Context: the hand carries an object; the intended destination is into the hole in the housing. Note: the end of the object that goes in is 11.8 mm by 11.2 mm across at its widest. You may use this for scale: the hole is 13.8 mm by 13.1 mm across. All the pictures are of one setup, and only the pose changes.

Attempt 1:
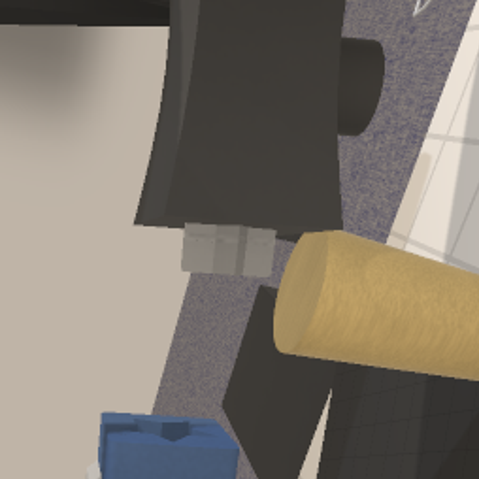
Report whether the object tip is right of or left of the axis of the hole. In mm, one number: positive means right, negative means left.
5.1
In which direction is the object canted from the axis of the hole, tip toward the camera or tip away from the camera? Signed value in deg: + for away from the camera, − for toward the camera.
-2
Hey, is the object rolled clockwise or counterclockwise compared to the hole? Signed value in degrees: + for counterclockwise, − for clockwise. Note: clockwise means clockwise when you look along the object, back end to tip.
2
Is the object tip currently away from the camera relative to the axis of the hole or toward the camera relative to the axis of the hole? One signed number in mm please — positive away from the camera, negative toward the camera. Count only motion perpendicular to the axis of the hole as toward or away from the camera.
-1.2

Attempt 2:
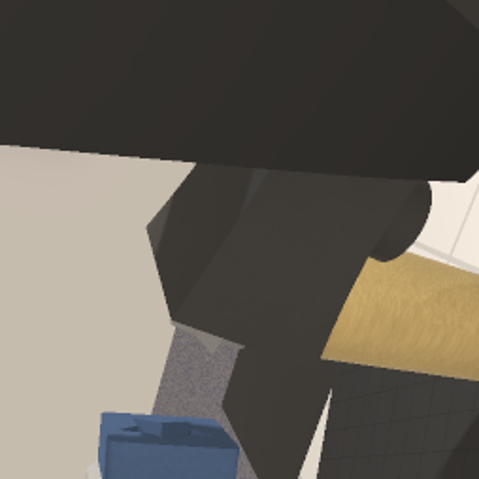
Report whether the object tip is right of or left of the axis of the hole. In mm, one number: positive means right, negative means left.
3.8
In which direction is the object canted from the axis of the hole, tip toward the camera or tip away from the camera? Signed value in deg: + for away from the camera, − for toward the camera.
21
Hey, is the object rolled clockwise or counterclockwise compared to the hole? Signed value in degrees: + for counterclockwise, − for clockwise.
8
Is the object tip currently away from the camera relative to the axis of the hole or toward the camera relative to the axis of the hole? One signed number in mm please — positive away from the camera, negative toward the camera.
4.7

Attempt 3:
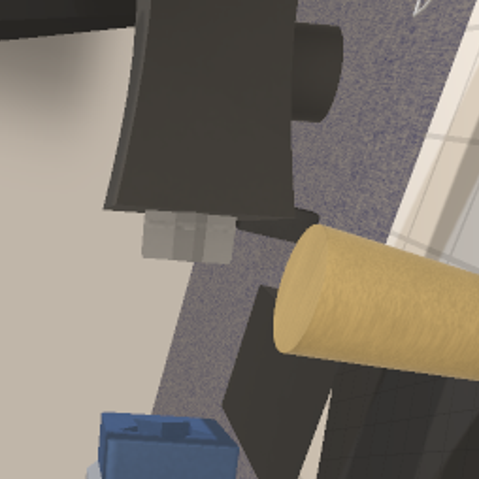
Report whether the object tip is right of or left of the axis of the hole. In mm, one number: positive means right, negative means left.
0.0
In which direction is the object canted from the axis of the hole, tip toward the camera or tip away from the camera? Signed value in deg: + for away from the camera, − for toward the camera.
0
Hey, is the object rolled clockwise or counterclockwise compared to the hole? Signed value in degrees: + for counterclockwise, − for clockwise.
0
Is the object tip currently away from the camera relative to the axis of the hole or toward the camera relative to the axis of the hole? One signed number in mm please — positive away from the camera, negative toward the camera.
0.0

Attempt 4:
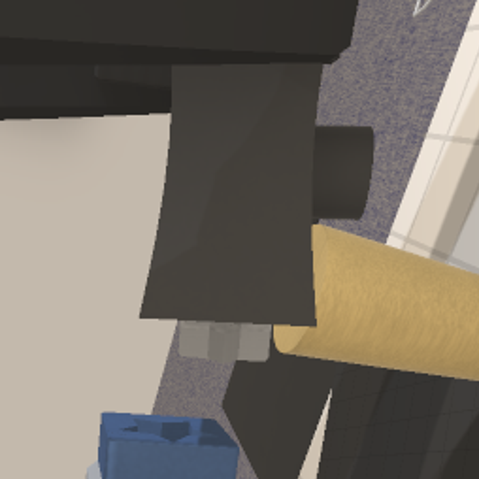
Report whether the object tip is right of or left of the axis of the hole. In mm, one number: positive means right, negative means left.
6.6
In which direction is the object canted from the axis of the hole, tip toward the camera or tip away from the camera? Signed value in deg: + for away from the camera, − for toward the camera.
1
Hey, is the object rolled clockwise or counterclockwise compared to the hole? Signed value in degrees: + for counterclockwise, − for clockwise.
-12

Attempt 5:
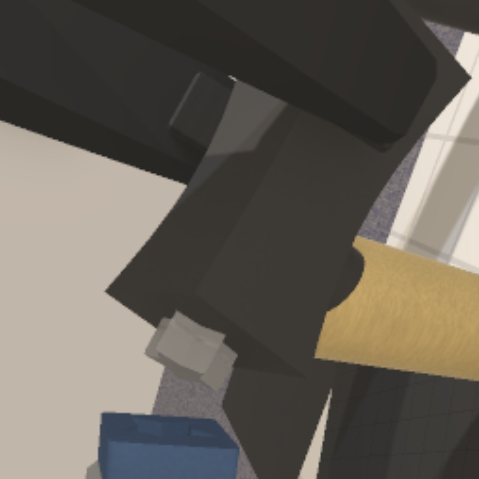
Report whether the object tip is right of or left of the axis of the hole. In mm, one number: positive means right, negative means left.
1.0
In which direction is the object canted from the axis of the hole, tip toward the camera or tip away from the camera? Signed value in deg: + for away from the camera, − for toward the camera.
-20
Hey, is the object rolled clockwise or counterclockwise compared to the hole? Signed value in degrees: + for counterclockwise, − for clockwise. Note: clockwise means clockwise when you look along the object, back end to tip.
20
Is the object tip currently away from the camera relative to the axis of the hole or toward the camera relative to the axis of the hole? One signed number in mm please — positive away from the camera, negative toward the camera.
1.3
